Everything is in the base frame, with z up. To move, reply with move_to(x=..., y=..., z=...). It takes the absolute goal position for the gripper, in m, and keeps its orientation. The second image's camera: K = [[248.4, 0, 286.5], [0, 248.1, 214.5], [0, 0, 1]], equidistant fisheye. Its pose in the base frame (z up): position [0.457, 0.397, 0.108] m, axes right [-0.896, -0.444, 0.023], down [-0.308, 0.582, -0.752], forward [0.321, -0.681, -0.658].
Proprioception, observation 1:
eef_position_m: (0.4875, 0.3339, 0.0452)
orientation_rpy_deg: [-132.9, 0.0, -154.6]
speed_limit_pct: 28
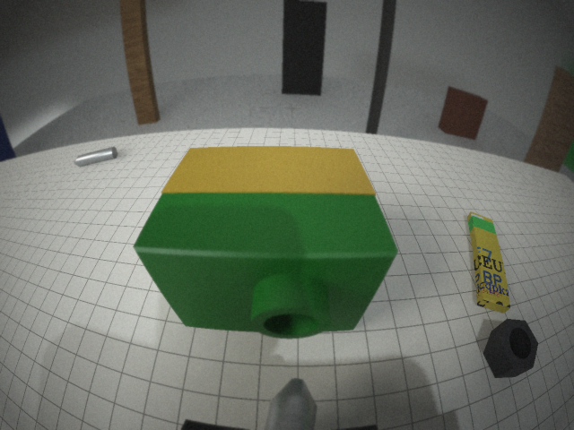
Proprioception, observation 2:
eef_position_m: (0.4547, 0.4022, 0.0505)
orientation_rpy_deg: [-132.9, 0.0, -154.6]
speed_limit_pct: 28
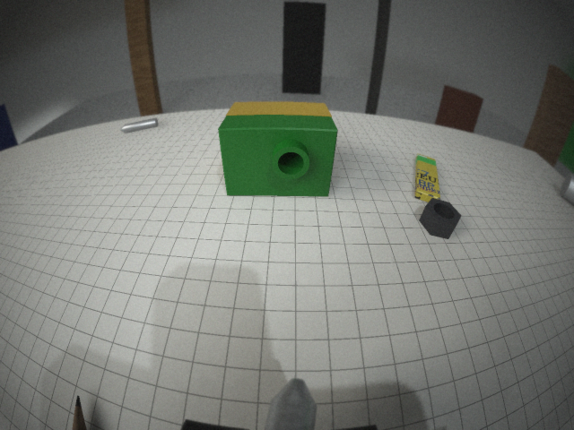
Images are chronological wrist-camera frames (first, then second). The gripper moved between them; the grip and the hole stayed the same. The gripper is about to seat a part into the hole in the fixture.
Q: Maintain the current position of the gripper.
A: move_to(x=0.4547, y=0.4022, z=0.0505)
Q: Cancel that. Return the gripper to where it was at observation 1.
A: move_to(x=0.4875, y=0.3339, z=0.0452)
